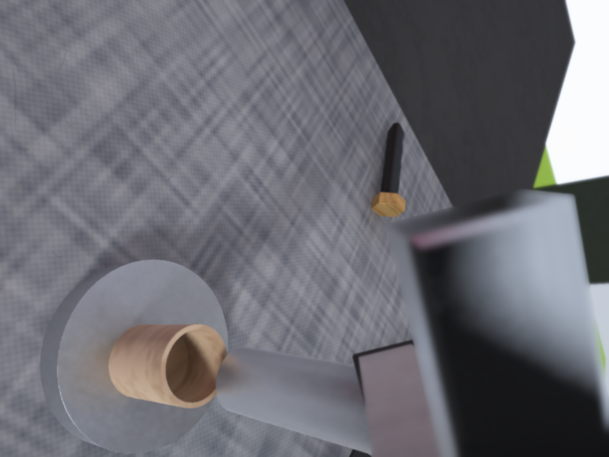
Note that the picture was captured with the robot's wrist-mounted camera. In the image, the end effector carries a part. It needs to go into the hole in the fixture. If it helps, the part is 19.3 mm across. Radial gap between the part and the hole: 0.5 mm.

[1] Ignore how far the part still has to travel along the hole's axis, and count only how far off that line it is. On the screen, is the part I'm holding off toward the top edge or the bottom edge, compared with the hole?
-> bottom
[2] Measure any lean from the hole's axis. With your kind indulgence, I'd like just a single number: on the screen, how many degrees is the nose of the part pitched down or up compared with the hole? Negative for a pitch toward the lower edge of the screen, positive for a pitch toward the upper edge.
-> +5°
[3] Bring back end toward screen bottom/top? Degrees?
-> Toward screen top, 5°
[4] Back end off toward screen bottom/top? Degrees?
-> Toward screen bottom, 5°
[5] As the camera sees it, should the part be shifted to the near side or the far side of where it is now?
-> the near side
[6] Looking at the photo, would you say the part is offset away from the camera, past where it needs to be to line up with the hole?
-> Yes
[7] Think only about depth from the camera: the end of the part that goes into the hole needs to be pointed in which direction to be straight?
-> Away from the camera
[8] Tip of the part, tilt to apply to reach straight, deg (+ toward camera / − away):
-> -3°
